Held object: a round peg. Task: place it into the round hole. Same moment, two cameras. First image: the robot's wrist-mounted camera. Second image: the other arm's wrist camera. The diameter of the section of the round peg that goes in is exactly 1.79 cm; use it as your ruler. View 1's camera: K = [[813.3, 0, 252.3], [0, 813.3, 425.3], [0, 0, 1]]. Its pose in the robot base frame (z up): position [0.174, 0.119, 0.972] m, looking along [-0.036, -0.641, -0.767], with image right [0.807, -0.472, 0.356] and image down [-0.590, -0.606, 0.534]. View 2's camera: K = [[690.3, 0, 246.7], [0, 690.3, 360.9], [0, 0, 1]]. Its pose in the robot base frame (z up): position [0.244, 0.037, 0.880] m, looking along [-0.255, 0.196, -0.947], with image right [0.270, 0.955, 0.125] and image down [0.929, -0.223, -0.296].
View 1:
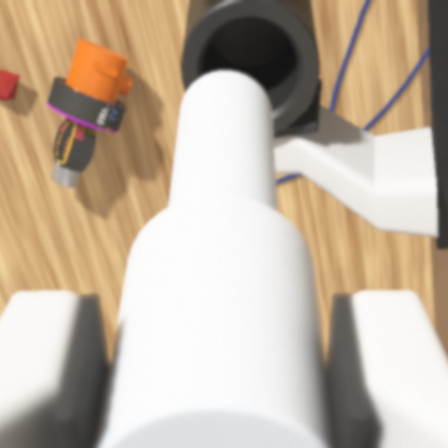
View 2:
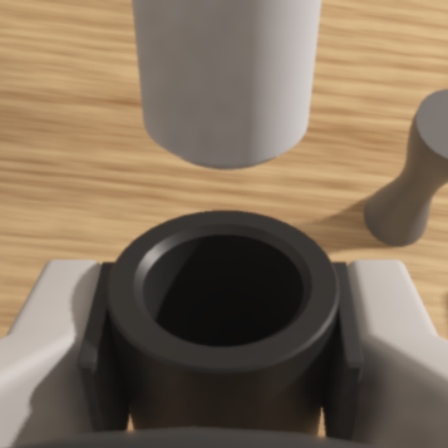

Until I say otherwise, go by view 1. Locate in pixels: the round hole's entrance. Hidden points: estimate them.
x=250, y=72

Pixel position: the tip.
x=226, y=113

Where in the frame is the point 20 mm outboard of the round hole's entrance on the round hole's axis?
x=250, y=116

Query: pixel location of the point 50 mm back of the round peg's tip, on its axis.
x=222, y=256

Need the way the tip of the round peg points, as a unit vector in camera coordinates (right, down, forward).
[-0.01, -0.71, 0.71]

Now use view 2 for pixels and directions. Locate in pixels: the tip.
x=225, y=132

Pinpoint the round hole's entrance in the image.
x=223, y=280

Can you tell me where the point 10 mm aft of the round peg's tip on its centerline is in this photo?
x=226, y=43

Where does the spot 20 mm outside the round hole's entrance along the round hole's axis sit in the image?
x=219, y=140

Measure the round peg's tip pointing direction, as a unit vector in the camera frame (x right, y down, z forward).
[-0.03, 0.63, 0.77]

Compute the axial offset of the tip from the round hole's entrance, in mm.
18 mm

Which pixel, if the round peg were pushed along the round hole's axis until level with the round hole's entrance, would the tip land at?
x=227, y=255

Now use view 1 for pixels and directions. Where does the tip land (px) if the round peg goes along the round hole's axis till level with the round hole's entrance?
x=227, y=74

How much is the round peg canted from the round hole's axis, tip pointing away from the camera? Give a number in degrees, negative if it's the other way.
1

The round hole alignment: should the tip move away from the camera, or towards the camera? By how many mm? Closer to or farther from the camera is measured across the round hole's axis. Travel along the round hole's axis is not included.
Towards, 1 mm

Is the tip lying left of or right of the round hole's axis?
Left

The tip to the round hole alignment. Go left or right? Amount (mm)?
Right, 5 mm
